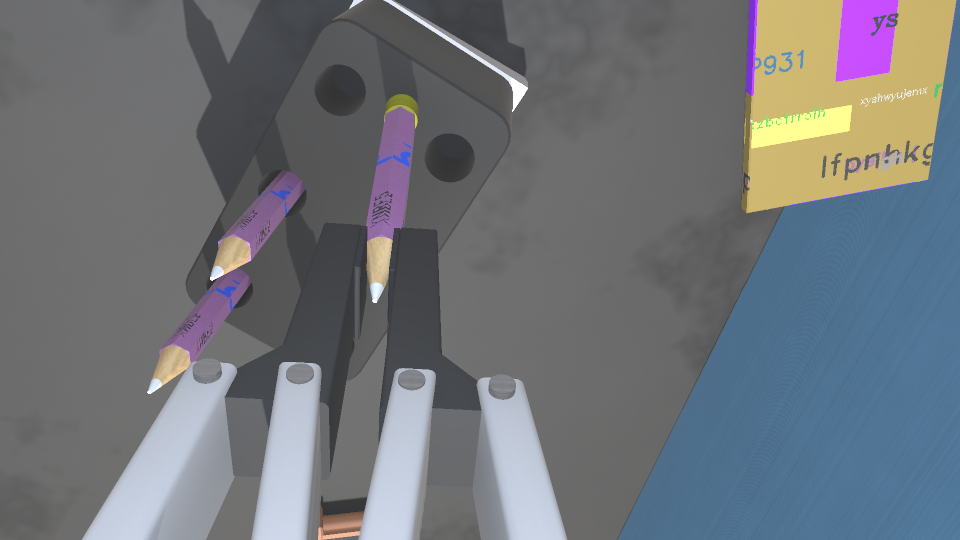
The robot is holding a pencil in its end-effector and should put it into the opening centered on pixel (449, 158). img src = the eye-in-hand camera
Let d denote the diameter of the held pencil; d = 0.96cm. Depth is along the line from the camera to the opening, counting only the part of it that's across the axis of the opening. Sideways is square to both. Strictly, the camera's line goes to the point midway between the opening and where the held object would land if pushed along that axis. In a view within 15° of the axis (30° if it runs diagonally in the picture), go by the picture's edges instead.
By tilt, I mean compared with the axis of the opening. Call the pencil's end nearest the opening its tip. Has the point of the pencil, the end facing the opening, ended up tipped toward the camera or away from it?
Toward the camera
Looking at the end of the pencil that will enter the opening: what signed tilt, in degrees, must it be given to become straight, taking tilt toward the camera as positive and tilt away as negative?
-10°
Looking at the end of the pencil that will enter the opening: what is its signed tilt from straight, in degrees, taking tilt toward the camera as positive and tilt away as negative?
10°
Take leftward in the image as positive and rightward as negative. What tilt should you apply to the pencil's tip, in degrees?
-8°
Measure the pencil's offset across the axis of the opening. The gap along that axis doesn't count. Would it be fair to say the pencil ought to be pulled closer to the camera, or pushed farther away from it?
pushed
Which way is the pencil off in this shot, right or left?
It's off to the left.
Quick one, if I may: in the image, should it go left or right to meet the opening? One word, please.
right
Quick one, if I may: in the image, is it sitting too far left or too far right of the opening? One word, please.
left
